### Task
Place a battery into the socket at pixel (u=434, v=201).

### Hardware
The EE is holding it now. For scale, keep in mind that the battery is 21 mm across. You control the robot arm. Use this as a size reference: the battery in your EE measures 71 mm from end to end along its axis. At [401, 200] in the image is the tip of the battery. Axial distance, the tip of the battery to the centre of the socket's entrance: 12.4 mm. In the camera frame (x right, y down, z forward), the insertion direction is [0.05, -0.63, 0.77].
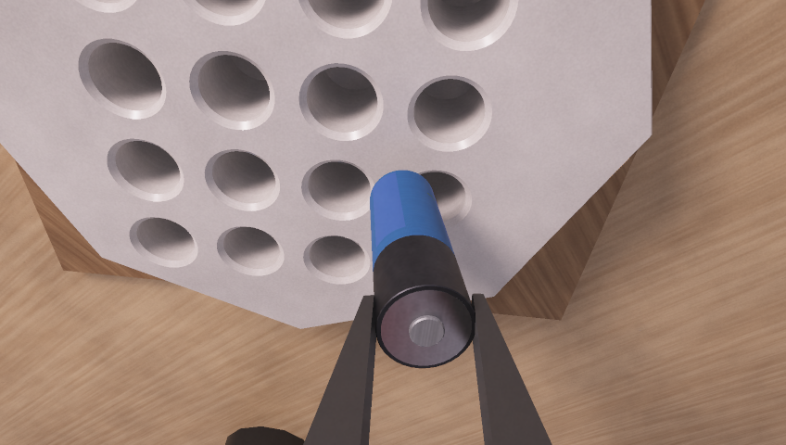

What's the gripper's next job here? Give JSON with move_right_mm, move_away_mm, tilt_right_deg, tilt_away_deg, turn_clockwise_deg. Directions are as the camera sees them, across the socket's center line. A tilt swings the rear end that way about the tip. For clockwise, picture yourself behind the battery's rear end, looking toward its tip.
{"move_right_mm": 11.1, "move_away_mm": 9.6, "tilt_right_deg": -6, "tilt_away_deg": 15, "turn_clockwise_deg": 0}
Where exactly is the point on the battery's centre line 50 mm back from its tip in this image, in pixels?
[416, 279]
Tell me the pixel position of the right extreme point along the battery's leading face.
[433, 199]
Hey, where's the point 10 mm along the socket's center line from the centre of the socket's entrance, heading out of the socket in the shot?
[434, 219]
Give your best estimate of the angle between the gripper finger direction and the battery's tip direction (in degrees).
12 deg
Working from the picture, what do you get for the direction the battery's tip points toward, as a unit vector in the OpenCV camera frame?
[-0.06, -0.42, 0.91]
